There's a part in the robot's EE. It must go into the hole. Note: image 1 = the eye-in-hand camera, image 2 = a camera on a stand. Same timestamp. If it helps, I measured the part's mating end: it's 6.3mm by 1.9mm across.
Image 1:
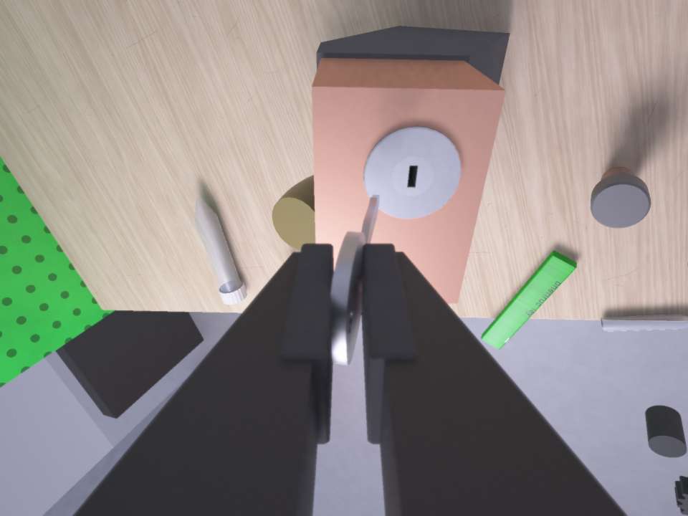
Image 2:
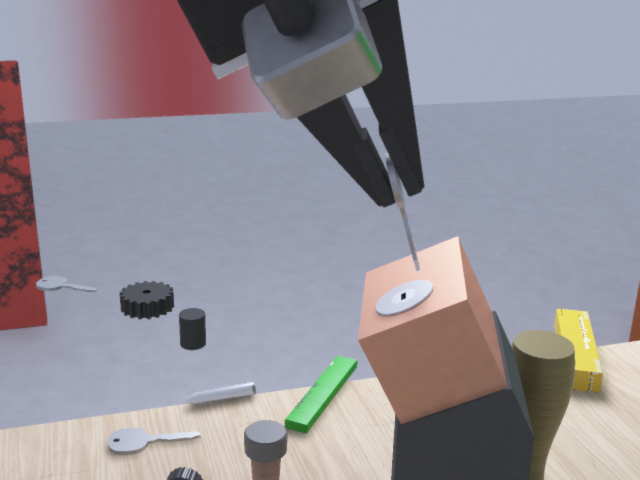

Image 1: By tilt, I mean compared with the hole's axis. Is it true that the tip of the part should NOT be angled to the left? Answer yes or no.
no
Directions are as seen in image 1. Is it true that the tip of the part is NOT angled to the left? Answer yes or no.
yes
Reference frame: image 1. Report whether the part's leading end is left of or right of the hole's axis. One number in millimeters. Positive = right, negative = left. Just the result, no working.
-11.4
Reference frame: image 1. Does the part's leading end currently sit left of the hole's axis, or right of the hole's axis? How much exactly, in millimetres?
Left, 11.4 mm
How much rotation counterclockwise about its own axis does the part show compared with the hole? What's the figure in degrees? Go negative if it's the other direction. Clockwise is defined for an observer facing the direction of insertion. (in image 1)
1
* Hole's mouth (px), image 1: (412, 176)
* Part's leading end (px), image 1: (376, 197)
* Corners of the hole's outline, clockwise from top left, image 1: (409, 165), (418, 165), (415, 187), (407, 187)
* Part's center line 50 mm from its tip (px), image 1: (343, 317)
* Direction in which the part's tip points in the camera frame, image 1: [0.18, -0.56, 0.81]
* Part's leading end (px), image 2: (418, 269)
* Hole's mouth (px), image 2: (403, 296)
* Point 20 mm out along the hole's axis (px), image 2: (385, 259)
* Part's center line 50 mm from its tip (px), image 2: (391, 167)
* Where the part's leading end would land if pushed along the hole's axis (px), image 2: (425, 285)
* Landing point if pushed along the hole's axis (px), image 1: (374, 185)
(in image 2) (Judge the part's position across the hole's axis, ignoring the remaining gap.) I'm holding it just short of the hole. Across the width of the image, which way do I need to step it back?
To the left.
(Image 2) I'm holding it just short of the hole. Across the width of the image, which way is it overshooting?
To the right.
